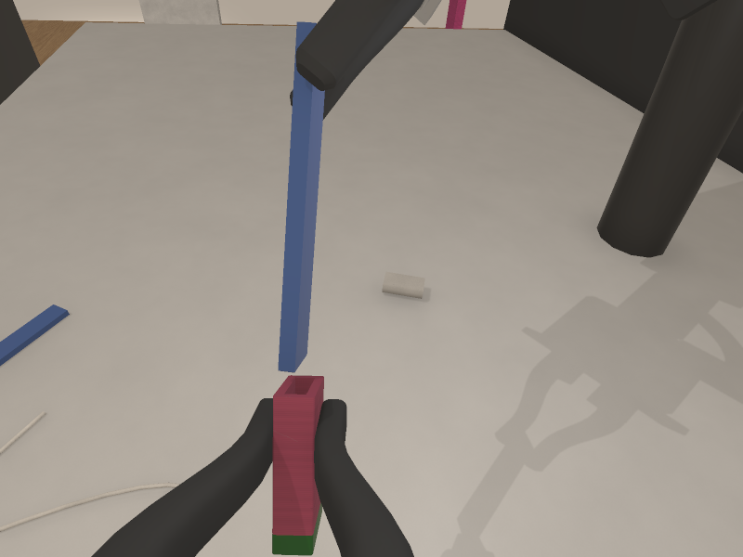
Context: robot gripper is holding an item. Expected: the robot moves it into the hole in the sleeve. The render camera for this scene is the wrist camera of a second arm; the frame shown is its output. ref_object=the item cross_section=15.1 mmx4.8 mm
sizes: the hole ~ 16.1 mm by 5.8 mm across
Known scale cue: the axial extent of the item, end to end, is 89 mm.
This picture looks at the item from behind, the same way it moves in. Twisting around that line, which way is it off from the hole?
Clockwise.
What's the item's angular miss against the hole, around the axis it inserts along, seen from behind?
4 degrees clockwise
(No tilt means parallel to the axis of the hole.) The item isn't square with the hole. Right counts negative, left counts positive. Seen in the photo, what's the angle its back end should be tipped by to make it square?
3°
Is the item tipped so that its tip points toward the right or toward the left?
Its tip points toward the left.
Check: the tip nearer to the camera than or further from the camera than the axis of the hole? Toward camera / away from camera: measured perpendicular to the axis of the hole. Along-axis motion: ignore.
Further
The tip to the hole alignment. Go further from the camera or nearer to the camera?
Nearer
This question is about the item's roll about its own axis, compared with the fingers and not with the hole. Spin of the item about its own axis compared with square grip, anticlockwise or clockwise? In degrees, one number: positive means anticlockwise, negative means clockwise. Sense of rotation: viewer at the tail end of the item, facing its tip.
-18
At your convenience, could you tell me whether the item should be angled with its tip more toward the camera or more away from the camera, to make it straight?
Toward
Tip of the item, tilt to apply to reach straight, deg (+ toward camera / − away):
8°
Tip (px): (293, 362)
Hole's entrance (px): (300, 385)
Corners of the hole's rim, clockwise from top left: (295, 377), (315, 378), (306, 394), (284, 393)
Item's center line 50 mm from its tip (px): (303, 190)
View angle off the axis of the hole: 74°
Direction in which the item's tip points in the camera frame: [-0.09, 0.98, 0.19]
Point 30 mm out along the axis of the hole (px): (301, 278)
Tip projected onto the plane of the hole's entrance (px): (293, 377)
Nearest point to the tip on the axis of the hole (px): (300, 369)
